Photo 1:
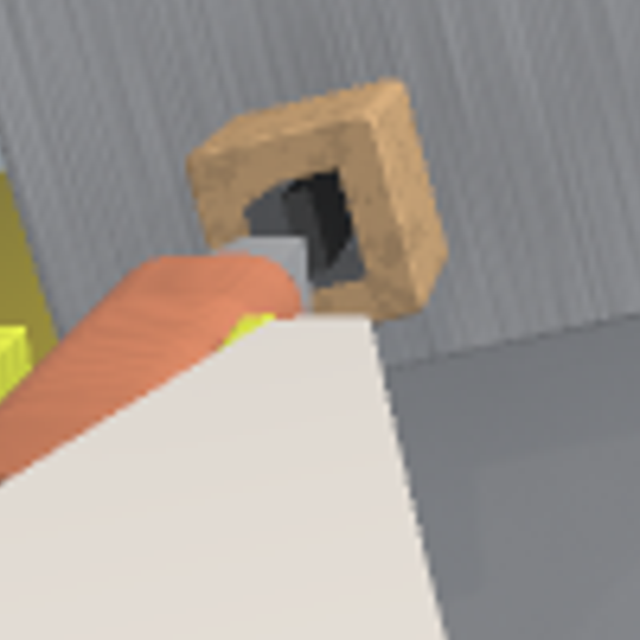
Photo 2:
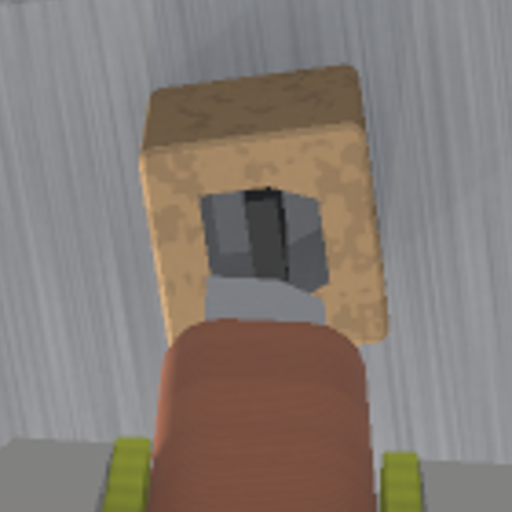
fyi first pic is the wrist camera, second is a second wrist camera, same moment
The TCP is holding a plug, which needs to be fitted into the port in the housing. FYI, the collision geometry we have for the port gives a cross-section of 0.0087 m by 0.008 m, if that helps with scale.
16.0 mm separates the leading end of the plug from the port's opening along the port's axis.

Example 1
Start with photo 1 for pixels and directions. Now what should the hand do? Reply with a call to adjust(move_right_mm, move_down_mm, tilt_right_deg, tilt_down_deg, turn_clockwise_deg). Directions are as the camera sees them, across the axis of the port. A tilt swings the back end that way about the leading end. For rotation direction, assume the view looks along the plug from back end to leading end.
adjust(-0.1, 0.0, 0, 0, -11)
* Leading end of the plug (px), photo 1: (257, 294)
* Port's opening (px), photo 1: (303, 235)
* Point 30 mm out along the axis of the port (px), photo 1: (206, 361)
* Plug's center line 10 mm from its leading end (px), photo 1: (223, 340)
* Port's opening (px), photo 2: (265, 248)
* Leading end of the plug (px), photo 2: (263, 337)
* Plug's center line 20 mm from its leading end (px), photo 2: (261, 473)
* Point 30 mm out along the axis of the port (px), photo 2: (263, 428)
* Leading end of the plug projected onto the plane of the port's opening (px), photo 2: (264, 249)
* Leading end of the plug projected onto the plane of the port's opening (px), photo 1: (304, 234)
